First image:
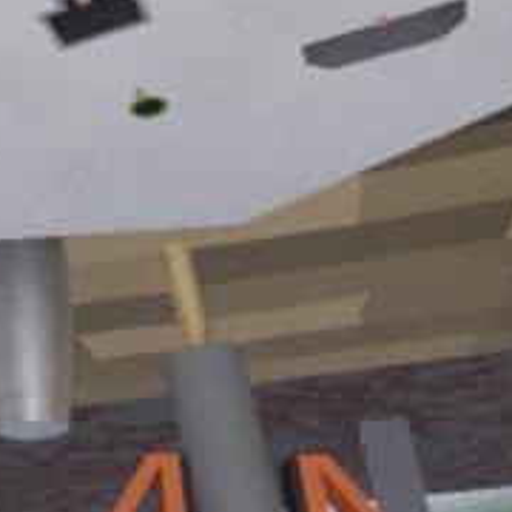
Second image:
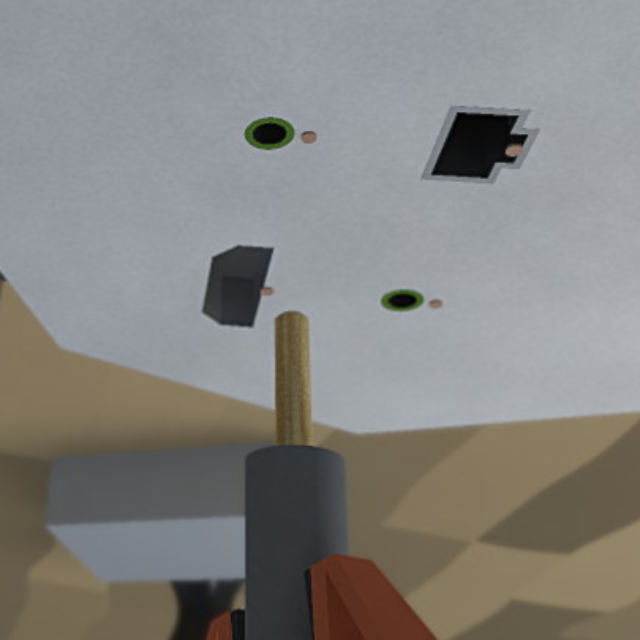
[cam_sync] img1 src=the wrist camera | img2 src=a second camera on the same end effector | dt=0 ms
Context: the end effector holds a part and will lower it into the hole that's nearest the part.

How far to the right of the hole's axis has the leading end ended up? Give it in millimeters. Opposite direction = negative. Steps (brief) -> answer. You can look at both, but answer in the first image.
Leading end at (173, 245), hole at (148, 107)
Gap along the axis ≈ 26.5 mm
Pushed straight in, it lands at (151, 96)
Its miss has a component of 4.5 px right
Scale that way ≈ 6.29 px/mm
Offset = 4.5 / 6.29 = 0.7 mm
Answer: +0.7
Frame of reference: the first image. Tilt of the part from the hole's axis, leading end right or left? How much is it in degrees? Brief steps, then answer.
Leading end at (173, 245)
30 mm back along its center line: (222, 443)
If it were straight, that would be at (203, 448)
The difference has a component of 19.0 px right
At about 7.74 px/mm, that's 19.0 / 7.74 = 2.5 mm
Its tail end leans asin(2.5 / 30) = 5° that way, so its leading end points left
Answer: Left, 5°
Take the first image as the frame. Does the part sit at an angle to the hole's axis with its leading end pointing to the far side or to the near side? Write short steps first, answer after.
If it were straight, the part would be seen about 65° from end-on
It's seen about 63° from end-on
Its tail end leans 65 - 63 = 2° to the near side, so its leading end points to the far side
Answer: Far side
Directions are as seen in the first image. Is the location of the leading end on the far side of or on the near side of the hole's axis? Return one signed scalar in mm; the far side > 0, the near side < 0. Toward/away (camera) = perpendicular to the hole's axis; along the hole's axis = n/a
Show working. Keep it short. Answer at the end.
The first image: leading end at (173, 245), hole at (148, 107)
The second image: leading end at (291, 315), hole at (269, 133)
Let g be the gap along the axis, d the offset away from the first image's camera, and s the offset to the right in the first image
s ≈ 0.7 mm
In the first image it looks 20.5 mm out along the axis: 0.83 g + 0.55 d = 20.5
In the second image it looks 2.6 mm across the axis (right is positive): -0.94 d - 0.35 s = 2.6
Solving: g = 26.7 mm, d = -3.0 mm
Answer: -3.0
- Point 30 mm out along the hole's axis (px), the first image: (173, 275)
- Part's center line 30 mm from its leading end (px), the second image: (296, 569)
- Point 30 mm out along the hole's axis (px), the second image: (268, 333)
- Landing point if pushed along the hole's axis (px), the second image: (289, 141)
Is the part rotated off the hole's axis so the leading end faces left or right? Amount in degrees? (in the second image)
Left, 1°
